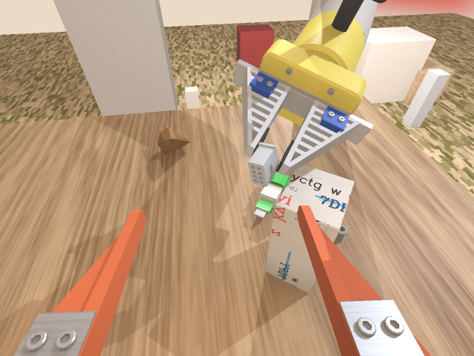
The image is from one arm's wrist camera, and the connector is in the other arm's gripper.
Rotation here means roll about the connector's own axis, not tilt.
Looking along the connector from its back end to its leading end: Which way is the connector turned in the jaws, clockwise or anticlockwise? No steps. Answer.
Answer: clockwise

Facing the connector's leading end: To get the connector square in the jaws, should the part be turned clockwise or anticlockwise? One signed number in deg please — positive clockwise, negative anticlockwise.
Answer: 26

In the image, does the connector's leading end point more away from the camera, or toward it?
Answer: toward
